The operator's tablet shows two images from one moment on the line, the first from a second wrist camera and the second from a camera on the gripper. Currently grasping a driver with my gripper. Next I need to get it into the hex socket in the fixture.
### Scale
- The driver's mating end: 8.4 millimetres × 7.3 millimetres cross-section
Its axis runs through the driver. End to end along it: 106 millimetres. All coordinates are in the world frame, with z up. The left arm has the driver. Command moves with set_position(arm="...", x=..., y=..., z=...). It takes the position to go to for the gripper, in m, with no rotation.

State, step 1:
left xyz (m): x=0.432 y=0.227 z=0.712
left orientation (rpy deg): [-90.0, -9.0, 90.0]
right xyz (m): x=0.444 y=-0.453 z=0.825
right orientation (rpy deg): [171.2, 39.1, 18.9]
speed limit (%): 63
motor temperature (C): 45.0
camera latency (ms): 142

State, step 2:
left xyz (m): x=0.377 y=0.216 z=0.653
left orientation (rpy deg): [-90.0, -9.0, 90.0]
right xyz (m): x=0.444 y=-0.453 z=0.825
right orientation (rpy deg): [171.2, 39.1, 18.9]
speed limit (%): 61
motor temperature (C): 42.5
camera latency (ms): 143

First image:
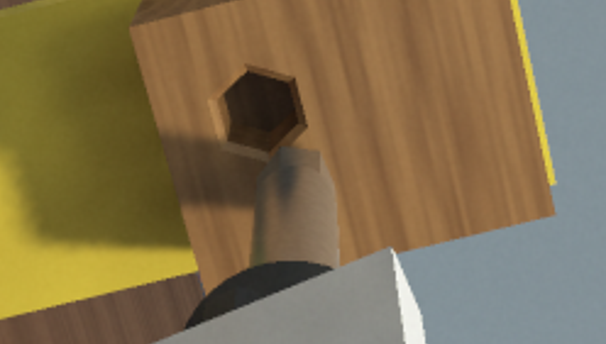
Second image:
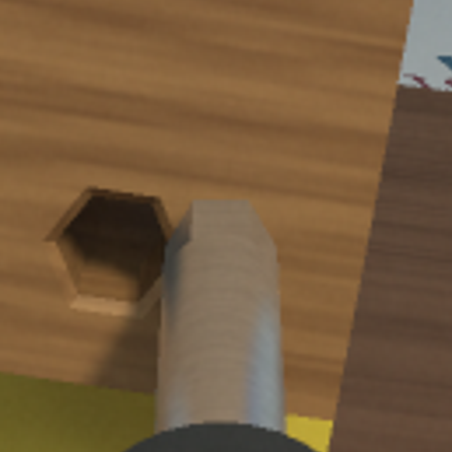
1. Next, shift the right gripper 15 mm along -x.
set_position(arm="right", x=0.429, y=-0.453, z=0.825)
